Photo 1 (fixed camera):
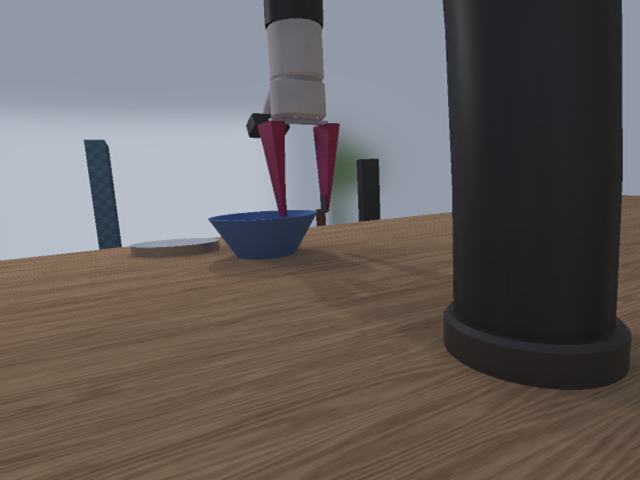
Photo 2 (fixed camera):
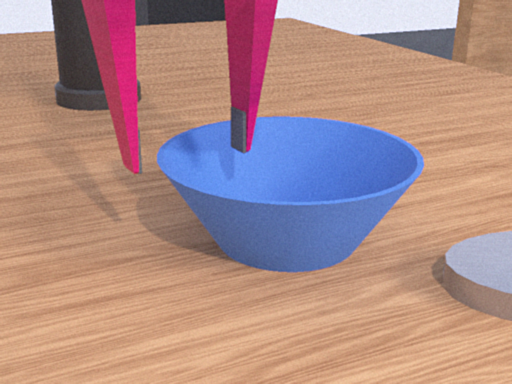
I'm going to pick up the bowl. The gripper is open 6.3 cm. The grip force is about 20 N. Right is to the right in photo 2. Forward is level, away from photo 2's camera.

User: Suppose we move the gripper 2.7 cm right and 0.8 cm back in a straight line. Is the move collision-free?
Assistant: No.
